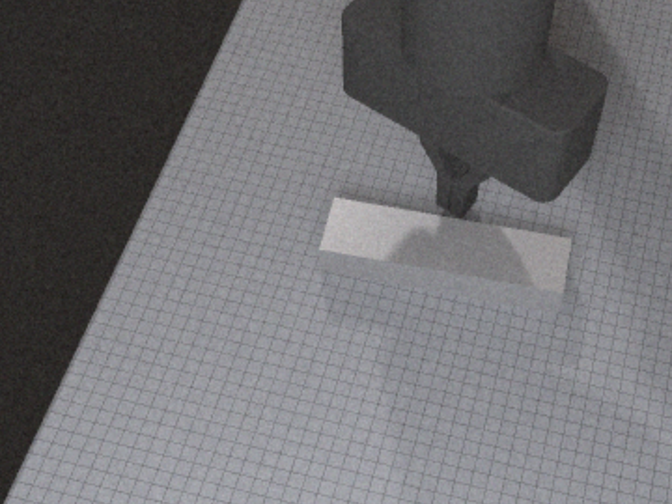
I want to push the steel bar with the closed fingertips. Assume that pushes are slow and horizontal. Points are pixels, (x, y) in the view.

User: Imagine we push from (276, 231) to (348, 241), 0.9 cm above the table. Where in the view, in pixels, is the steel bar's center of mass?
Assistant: (445, 254)

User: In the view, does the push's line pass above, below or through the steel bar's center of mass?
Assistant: Through it

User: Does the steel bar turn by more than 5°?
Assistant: No
